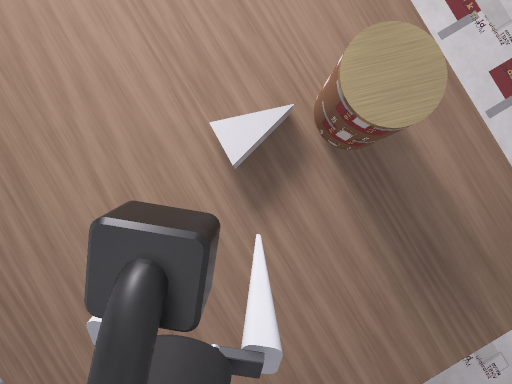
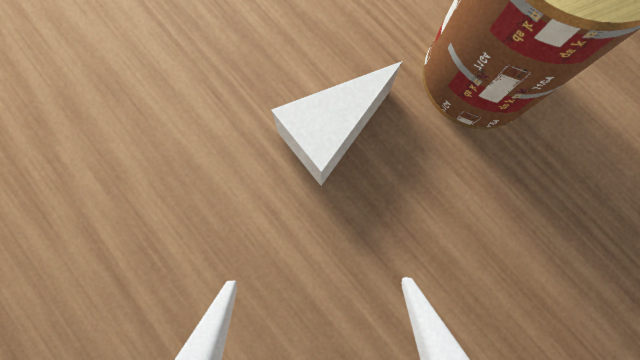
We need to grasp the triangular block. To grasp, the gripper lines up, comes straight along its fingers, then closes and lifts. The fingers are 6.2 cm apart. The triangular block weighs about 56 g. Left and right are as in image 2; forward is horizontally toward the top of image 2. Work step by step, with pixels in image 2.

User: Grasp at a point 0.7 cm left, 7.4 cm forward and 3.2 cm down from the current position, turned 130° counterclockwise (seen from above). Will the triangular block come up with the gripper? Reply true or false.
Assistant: Open fingertips: (266, 82) and (345, 171)
Their height above the table: 5.1 cm
Way in: clear.
Between the pads: nothing. They close 1.8 cm to the side of it.
Answer: false
